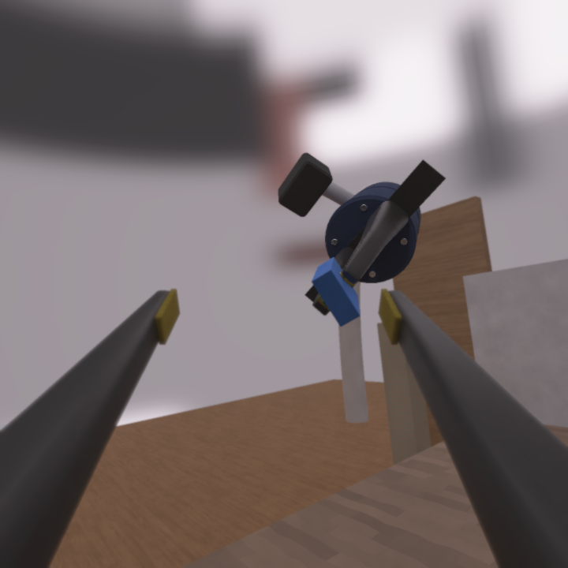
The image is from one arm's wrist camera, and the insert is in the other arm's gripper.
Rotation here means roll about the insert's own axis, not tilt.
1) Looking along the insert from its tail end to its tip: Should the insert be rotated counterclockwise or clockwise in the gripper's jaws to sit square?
clockwise
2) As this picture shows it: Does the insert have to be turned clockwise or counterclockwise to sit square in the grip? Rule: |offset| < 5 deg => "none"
counterclockwise
